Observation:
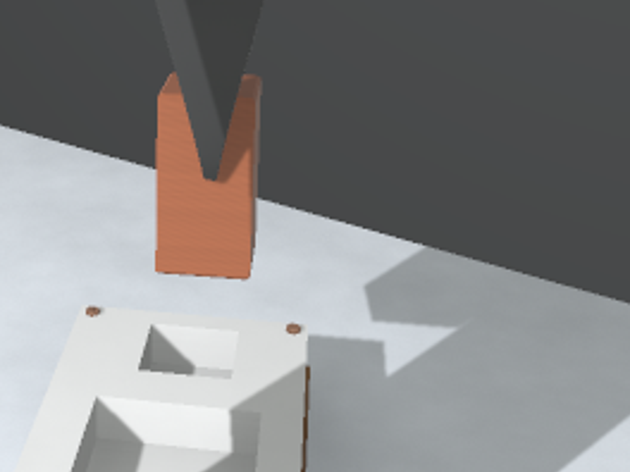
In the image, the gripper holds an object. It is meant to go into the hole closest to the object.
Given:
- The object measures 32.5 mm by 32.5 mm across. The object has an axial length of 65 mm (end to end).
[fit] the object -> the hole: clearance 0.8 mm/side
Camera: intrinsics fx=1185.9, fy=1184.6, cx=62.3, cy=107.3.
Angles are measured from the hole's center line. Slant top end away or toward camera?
toward
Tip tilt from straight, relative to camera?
4° toward the camera.
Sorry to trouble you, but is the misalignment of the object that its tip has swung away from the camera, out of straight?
No
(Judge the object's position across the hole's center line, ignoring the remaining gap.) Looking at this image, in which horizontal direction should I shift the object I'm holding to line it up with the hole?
To the left.
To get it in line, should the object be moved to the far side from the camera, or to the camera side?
To the far side from the camera, 8.7 mm.
